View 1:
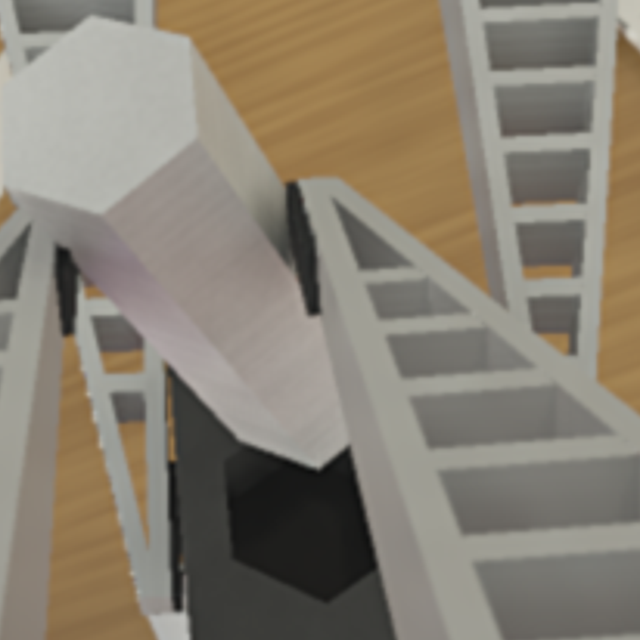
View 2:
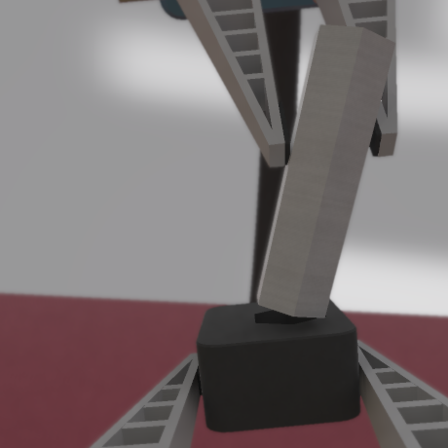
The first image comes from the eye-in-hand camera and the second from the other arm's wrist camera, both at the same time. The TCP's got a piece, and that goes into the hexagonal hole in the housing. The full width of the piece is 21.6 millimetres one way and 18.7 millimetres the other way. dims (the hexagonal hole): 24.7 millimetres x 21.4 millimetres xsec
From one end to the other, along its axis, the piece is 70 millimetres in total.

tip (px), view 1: (308, 385)
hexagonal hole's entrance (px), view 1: (314, 502)
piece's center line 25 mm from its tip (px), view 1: (246, 305)
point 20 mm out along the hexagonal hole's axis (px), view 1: (319, 449)
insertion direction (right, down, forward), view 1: [0.08, 0.51, 0.86]
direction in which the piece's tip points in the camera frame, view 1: [0.37, 0.49, 0.79]
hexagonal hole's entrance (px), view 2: (289, 315)
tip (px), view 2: (289, 306)
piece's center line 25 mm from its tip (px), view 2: (310, 218)
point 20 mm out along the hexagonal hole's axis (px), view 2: (284, 250)
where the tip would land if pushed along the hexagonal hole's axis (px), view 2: (291, 325)
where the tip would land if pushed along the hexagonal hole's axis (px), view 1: (306, 401)

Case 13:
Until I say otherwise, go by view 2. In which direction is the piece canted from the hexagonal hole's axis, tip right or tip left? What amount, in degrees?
17.4° left

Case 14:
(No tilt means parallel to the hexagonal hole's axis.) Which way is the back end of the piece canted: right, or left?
It's canted right.

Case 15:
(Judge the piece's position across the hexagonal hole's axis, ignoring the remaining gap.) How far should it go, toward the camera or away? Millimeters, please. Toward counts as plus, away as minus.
-13 mm

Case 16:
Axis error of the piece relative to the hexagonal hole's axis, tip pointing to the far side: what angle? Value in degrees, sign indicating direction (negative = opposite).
0.8

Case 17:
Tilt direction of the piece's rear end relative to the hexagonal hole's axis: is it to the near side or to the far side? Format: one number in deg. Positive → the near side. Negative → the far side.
0.8

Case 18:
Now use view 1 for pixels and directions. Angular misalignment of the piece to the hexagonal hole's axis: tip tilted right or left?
right

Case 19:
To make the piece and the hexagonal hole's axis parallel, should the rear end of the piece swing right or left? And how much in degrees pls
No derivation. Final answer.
17.3° right
